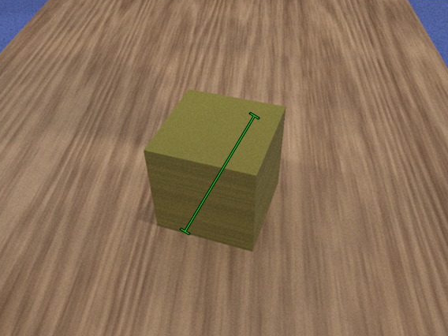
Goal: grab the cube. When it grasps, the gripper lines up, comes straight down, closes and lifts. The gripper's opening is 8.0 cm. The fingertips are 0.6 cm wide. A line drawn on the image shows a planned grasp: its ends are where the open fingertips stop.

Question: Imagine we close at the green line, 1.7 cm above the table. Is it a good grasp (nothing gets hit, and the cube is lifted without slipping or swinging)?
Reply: Yes
